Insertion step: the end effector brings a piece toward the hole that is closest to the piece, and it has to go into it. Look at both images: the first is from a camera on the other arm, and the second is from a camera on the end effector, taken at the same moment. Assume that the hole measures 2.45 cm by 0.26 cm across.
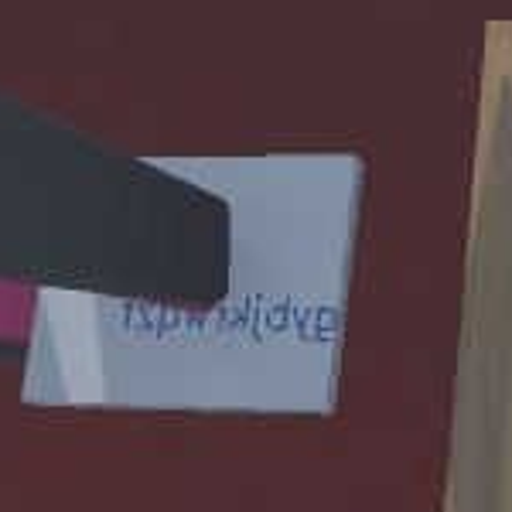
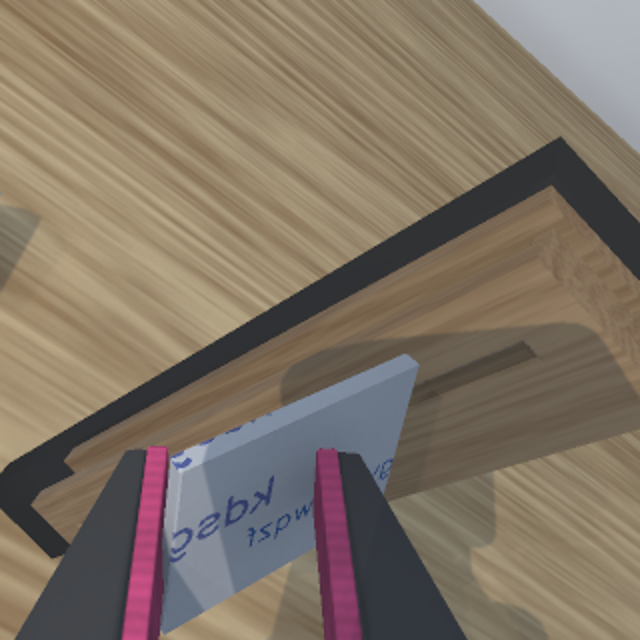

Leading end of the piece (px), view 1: (345, 282)
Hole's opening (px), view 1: (487, 282)
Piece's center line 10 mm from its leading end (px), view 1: (248, 282)
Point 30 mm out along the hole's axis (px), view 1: (158, 279)
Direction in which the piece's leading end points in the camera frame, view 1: [0.92, -0.05, -0.40]
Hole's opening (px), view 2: (451, 383)
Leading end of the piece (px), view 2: (393, 434)
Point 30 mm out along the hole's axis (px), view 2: (394, 589)
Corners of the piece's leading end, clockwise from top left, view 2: (407, 352), (420, 363), (380, 509), (368, 497)
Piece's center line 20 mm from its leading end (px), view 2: (262, 502)
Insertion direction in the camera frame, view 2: [0.43, -0.47, 0.77]
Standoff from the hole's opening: 12 mm
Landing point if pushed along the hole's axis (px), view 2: (416, 365)
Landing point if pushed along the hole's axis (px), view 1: (477, 284)
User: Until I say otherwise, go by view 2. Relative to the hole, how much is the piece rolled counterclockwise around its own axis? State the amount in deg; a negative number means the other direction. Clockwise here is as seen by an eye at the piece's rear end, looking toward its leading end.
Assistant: +40
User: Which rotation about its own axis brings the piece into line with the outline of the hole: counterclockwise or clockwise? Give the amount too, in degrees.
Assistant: Clockwise, 40 degrees
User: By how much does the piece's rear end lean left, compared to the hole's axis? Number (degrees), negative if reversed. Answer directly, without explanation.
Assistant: +31
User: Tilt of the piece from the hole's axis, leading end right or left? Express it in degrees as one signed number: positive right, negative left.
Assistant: +31
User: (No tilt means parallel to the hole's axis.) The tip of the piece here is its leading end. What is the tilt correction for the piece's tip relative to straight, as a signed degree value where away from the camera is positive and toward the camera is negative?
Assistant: -7°
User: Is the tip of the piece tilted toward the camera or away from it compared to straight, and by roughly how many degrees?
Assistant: Away from the camera, 7°
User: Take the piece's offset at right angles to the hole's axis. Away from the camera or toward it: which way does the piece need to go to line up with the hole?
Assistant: away
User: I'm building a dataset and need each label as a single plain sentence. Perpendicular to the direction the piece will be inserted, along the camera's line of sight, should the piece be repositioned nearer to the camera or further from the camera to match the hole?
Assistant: It should be repositioned further from the camera.
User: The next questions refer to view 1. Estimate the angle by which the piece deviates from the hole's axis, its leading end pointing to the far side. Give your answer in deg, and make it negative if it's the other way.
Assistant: -32
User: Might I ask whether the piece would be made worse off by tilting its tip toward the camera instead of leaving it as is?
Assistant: Yes
